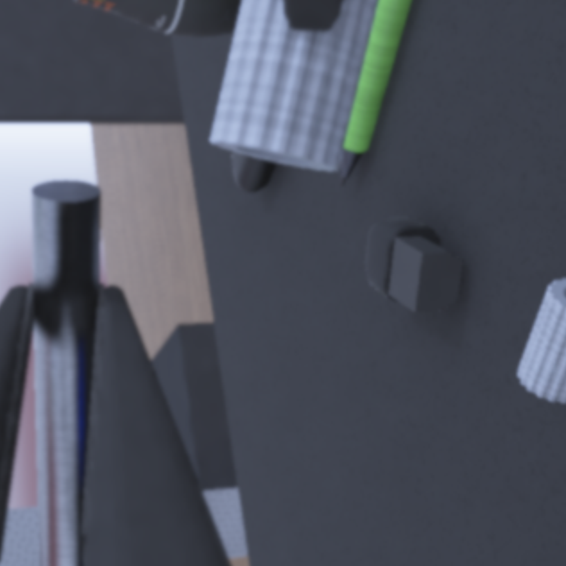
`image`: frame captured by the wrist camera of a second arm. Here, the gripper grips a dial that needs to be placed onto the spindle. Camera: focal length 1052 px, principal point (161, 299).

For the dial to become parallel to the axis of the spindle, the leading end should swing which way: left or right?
right
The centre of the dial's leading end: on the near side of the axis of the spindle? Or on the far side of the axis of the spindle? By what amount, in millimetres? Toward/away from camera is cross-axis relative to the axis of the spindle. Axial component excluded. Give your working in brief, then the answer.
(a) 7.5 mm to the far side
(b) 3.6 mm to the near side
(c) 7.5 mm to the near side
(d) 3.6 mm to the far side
Leading end at (273, 156), spindle at (66, 190)
Gap along the axis ≈ 7.5 mm
Pushed straight on, it lands at (269, 216)
Its miss has a component of 19.9 px to the near side
Scale that way ≈ 2.65 px/mm
Offset = 19.9 / 2.65 = 7.5 mm
So: c
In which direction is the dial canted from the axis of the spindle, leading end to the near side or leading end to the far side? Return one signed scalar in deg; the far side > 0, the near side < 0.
-20
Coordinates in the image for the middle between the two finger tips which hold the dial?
(307, 14)
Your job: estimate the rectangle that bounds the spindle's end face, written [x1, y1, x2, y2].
[31, 179, 100, 201]
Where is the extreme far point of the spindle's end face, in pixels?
(69, 179)
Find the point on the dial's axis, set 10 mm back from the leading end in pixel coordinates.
(293, 71)
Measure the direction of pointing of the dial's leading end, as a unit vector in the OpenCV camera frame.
[-0.22, 0.97, 0.07]
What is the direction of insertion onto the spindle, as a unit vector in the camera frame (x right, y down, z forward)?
[-0.03, 0.91, 0.41]
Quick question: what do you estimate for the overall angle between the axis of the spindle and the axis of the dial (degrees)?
23 degrees
